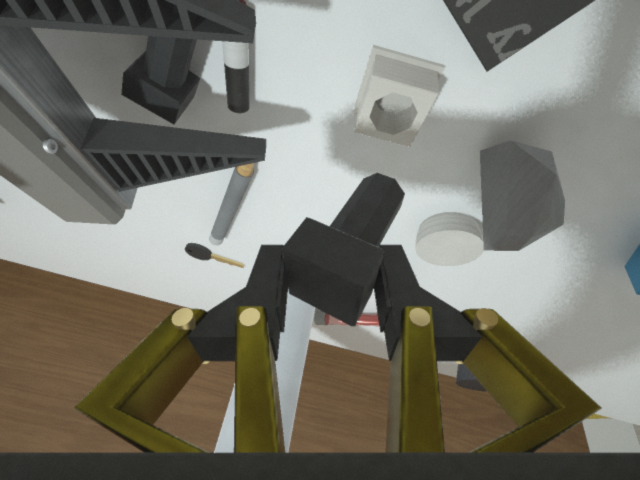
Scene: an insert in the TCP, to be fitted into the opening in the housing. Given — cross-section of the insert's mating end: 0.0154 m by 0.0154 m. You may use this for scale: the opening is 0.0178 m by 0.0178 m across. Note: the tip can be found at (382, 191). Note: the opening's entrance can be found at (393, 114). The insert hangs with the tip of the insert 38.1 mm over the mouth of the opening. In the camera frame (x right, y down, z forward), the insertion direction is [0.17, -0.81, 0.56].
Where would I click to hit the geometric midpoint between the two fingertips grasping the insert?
(330, 258)

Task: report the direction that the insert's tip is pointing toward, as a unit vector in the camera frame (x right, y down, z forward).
[0.49, -0.69, 0.53]

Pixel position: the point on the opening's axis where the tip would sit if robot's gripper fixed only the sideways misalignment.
(388, 181)

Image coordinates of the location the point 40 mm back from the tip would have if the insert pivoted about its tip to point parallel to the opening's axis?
(373, 295)

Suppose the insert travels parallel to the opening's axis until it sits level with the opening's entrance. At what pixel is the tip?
(388, 126)

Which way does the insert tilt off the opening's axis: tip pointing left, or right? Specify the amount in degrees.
right, 19°

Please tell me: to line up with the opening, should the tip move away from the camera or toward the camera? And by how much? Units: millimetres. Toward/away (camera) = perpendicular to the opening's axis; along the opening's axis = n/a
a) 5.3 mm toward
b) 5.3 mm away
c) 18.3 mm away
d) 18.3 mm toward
a

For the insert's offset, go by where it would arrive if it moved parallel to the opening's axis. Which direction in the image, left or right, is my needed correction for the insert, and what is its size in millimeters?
Right, 1.5 mm

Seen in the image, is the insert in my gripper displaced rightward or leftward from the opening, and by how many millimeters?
Leftward, 1.5 mm

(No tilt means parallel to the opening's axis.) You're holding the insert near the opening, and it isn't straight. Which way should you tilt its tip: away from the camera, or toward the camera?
toward

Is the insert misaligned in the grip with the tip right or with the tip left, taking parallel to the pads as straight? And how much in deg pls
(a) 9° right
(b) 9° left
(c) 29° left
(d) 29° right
d

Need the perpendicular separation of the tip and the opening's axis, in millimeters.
5.5 mm
